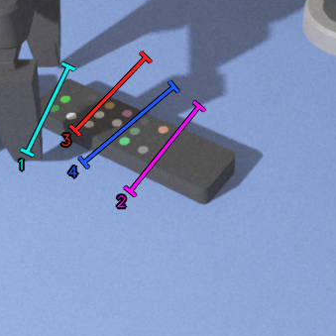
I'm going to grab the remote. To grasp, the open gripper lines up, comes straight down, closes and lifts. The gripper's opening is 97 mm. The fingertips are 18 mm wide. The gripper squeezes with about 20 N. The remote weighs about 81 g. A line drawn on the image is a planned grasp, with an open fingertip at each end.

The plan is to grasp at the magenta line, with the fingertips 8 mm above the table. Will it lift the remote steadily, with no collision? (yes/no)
yes
